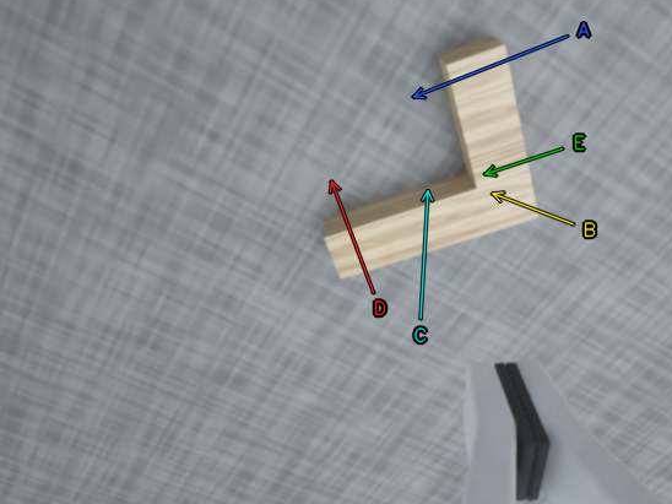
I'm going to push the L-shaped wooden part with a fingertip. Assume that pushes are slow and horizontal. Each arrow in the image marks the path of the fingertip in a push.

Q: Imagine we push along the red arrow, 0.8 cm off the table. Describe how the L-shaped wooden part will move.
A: It slides, and turns clockwise by about 40° (seen from above).
